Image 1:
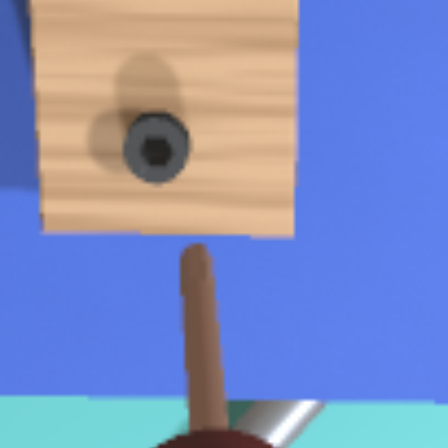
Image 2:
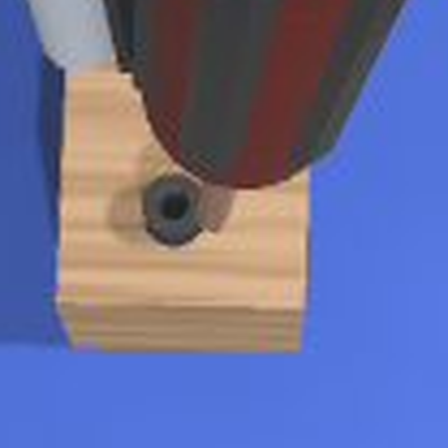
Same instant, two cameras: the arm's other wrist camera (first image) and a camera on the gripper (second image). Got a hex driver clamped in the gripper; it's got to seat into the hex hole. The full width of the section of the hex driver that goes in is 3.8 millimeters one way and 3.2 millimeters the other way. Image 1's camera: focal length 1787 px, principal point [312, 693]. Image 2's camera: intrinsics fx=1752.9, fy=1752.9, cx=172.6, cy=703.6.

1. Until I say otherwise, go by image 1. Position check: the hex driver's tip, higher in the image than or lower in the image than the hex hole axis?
lower
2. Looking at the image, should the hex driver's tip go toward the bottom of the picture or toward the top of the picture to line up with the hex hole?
up
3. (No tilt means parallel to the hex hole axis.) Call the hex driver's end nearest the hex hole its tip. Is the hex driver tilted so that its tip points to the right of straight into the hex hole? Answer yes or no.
no
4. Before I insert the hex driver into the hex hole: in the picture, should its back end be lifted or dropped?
Lifted
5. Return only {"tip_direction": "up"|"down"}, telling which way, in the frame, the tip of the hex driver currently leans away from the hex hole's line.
{"tip_direction": "up"}
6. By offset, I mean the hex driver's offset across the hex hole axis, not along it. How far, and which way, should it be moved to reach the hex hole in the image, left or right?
5.5 mm left
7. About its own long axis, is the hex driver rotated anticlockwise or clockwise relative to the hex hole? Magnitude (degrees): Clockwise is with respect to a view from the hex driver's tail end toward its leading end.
Unclear from this view: somewhere between 7° clockwise and 26° anticlockwise. I'd look again from closer, or from another side.
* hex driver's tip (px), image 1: [195, 257]
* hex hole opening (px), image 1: [155, 151]
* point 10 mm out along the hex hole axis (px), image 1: [148, 170]
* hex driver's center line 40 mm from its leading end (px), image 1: [208, 429]
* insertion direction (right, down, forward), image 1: [0.00, -0.49, 0.87]
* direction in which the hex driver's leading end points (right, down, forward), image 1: [-0.08, -0.61, 0.79]
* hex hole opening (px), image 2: [172, 204]
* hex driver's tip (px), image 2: [211, 217]
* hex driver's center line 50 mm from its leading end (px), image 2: [240, 100]
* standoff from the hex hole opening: 17.9 mm
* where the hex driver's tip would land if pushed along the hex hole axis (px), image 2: [216, 267]
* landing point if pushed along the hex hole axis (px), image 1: [203, 217]
